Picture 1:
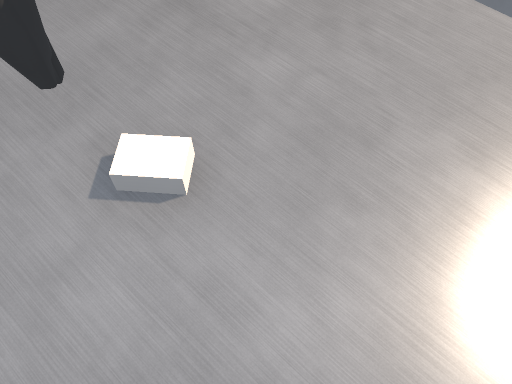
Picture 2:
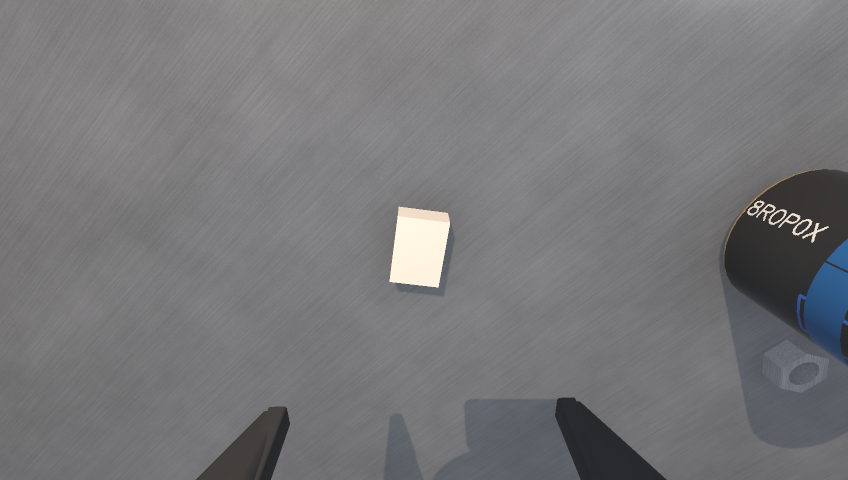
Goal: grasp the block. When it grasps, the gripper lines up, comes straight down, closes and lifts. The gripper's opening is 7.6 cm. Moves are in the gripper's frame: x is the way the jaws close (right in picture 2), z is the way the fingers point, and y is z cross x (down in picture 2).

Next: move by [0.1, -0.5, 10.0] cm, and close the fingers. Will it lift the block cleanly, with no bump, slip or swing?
Yes

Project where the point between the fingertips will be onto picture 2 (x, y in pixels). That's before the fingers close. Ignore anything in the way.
[420, 249]

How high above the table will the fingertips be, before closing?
0.4 cm
